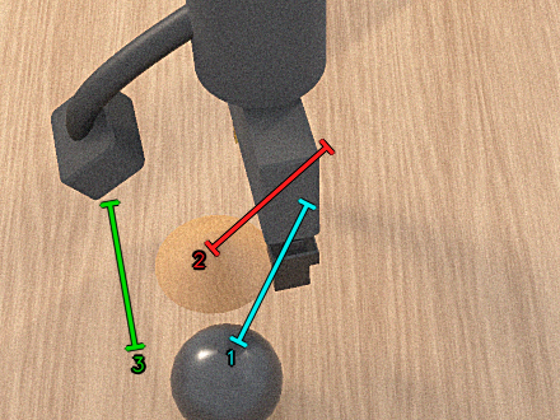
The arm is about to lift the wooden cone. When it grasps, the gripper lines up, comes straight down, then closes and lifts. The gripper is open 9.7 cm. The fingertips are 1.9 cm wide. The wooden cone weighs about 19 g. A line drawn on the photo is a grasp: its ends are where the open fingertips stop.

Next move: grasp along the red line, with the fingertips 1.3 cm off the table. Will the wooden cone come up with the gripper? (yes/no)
no
